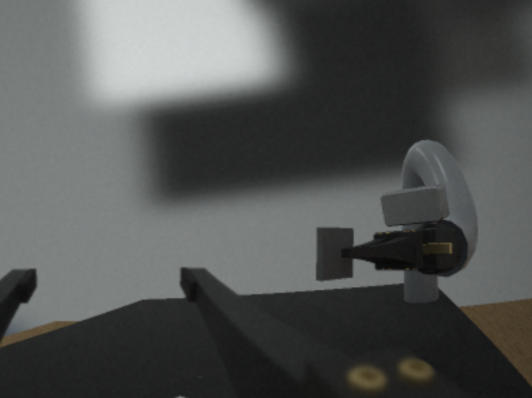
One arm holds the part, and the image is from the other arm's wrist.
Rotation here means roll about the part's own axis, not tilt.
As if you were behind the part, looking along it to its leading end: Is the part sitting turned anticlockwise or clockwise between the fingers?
Anticlockwise
